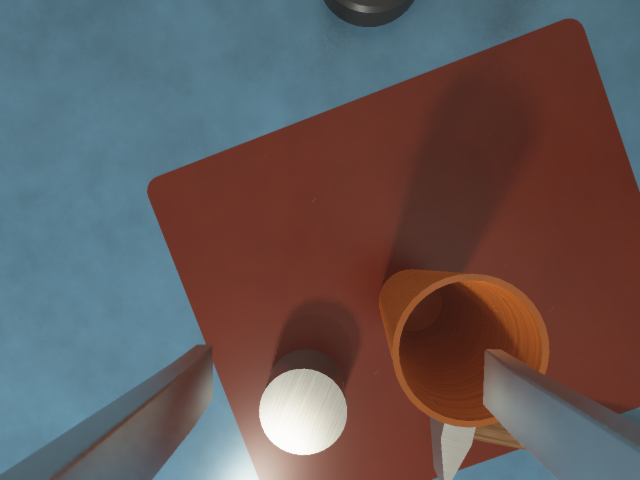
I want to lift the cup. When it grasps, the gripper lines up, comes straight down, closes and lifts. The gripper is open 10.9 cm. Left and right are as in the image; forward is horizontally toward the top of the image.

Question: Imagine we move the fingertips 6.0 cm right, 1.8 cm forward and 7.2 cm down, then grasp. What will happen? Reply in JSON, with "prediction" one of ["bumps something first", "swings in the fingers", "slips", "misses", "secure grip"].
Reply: {"prediction": "secure grip"}
